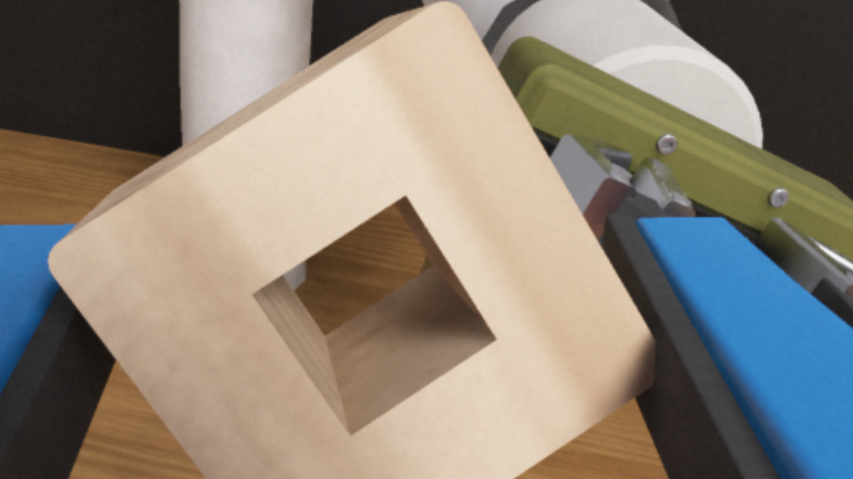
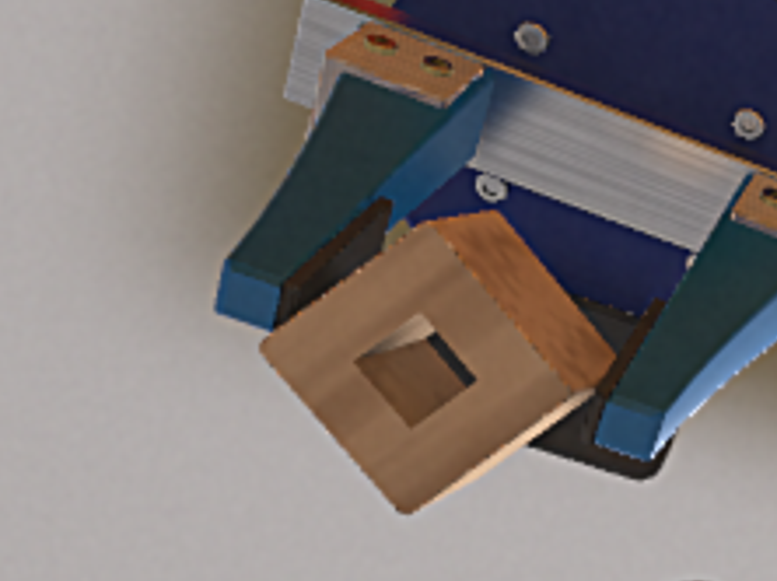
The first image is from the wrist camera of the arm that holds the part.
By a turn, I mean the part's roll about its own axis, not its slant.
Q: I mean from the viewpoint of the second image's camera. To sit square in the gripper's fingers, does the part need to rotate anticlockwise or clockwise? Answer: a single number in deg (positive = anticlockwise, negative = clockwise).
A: +31.7

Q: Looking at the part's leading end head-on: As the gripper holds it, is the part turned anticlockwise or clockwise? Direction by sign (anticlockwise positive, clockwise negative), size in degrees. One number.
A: -31.7
